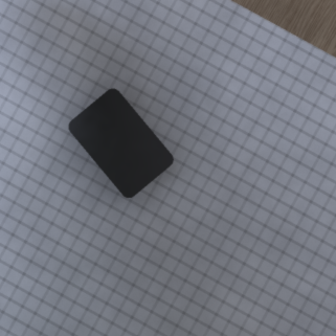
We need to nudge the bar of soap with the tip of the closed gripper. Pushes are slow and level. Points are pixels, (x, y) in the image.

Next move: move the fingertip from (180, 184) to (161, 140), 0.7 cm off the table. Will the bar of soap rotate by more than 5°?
Yes
